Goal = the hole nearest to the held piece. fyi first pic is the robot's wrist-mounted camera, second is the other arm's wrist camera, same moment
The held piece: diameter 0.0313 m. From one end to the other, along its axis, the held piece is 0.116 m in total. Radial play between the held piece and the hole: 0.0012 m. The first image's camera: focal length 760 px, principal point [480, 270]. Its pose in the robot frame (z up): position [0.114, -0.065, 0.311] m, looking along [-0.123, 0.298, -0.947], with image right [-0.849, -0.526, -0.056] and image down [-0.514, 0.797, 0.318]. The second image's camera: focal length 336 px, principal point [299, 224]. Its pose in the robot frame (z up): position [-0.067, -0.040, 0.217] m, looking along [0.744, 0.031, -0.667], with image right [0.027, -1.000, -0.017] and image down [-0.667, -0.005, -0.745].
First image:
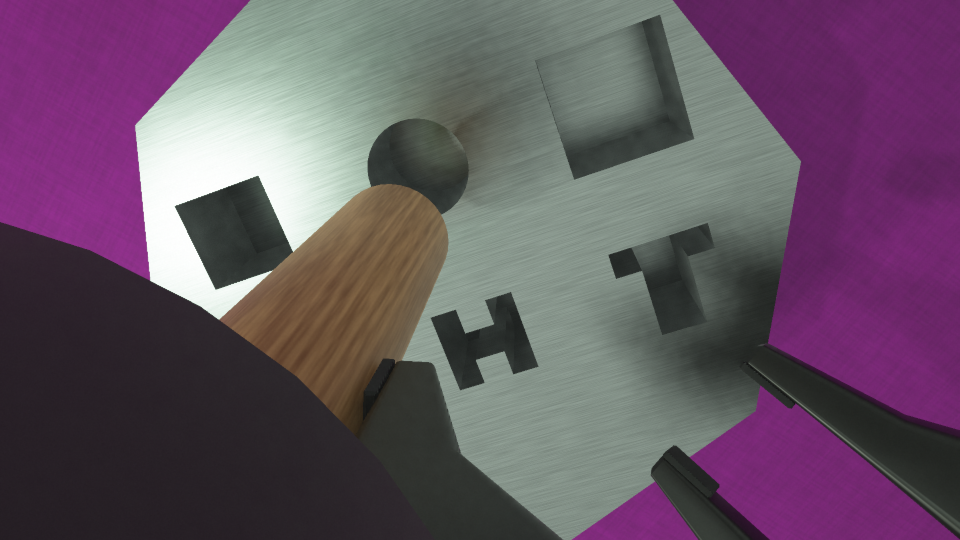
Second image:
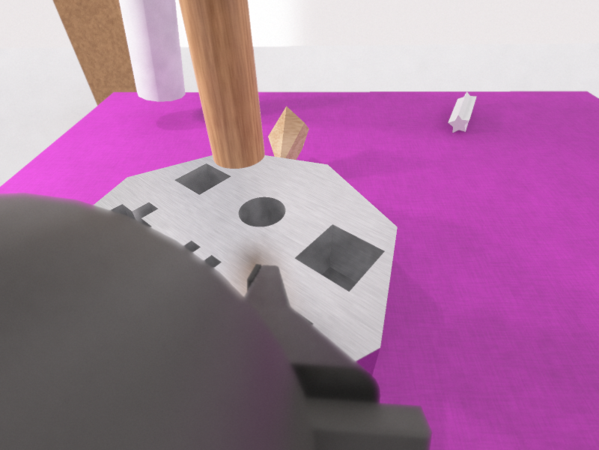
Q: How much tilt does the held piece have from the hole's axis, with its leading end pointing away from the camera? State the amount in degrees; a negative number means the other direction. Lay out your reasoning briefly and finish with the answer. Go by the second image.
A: Leading end at [239, 155]
50 mm back along its center line: [225, 68]
If it were straight, that would be at [226, 69]
The difference has a component of 1.0 px away from the camera
At about 0.61 px/mm, that's 1.0 / 0.61 = 1.6 mm
Its back end leans asin(1.6 / 50) = 2° that way, so its leading end points towards the camera
So: -2

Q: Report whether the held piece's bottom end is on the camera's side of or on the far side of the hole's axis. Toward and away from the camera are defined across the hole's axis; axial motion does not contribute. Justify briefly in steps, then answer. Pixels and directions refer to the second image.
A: The second image: leading end at [239, 155], hole at [262, 211]
The first image: leading end at [391, 240], hole at [417, 170]
Let g be the gap along the axis, d the offset away from the second image's camera, and s the offset to the right in the second image
s ≈ -9.9 mm
In the second image it looks 35.3 mm out along the axis: 0.78 g + 0.63 d + 0.02 s = 35.3
In the first image it looks 5.0 mm across the axis (right is positive): -0.96 d - 0.27 s = 5.0
Solving: g = 47.5 mm, d = -2.4 mm
So: camera's side
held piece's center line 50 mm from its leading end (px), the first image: [345, 305]
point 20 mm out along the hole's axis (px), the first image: [409, 182]
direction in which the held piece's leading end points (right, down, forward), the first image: [0.09, -0.31, 0.95]
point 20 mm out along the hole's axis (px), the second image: [259, 188]
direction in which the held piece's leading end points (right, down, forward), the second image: [0.03, 0.76, 0.64]
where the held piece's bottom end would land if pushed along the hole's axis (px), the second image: [248, 215]
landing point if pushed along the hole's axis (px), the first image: [415, 200]

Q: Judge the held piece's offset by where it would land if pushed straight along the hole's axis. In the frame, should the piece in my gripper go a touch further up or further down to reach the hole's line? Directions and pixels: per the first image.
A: up

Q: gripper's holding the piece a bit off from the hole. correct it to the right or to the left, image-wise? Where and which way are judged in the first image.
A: to the right

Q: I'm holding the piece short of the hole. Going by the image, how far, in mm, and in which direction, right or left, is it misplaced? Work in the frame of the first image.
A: 1.1 mm, left
